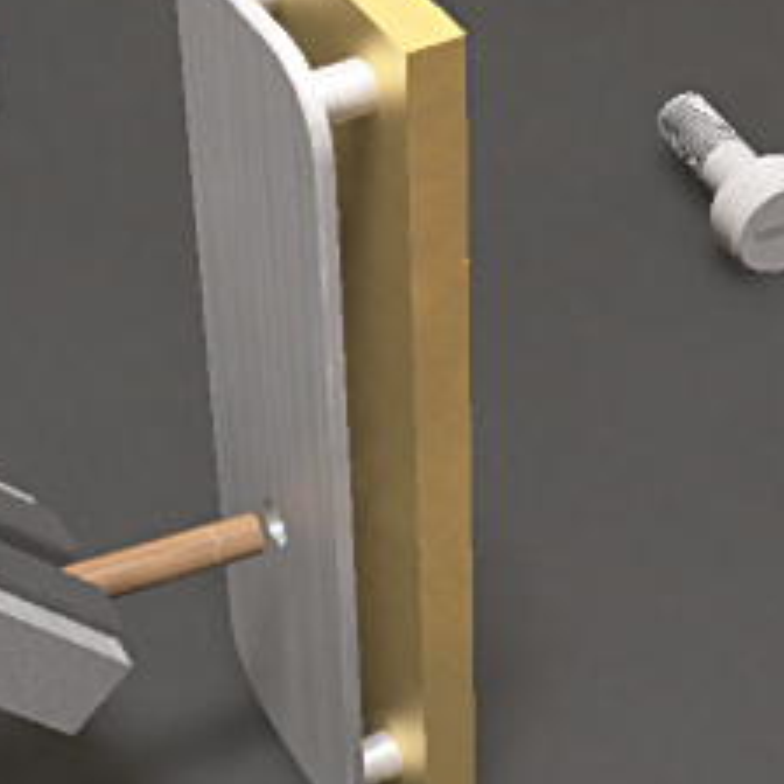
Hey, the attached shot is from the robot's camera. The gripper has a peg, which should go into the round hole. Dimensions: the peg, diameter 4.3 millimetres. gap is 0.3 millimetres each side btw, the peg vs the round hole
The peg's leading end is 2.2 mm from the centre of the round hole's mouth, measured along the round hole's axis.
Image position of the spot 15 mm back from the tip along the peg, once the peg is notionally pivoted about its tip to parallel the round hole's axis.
(118, 585)
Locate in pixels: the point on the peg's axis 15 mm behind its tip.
(116, 575)
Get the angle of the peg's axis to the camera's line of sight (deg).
72°
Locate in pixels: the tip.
(255, 533)
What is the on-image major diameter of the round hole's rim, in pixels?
48 px
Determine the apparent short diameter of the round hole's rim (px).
13 px
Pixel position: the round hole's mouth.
(274, 521)
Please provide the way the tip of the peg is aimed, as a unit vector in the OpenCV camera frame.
[0.91, -0.22, 0.36]
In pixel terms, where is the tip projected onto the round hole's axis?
(254, 529)
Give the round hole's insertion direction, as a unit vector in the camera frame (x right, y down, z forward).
[0.89, -0.29, 0.34]
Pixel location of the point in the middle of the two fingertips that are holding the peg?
(53, 612)
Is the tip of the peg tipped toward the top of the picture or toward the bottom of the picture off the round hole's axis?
Down
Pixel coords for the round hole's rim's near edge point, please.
(280, 519)
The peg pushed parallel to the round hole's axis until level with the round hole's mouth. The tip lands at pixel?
(275, 525)
